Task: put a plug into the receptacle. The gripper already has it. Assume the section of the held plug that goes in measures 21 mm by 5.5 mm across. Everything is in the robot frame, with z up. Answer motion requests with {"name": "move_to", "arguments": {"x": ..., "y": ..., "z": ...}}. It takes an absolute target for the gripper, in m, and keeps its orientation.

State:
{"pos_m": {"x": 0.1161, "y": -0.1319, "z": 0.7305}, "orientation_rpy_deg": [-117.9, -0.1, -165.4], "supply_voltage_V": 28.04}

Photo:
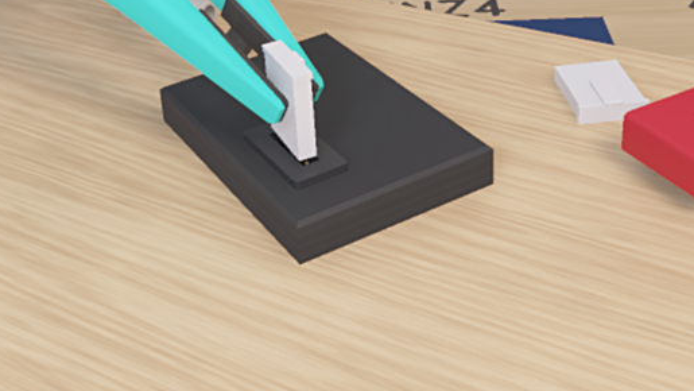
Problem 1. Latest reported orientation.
[-117.9, -0.1, -165.4]
